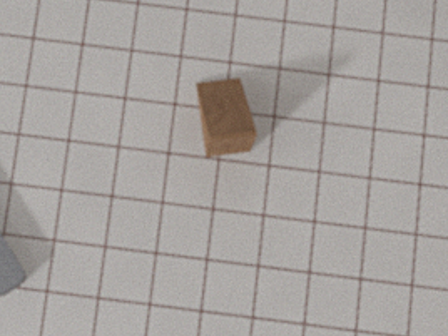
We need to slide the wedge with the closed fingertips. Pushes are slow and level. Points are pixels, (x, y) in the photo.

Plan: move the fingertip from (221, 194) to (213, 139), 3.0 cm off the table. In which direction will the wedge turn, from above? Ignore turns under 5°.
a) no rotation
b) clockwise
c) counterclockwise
b
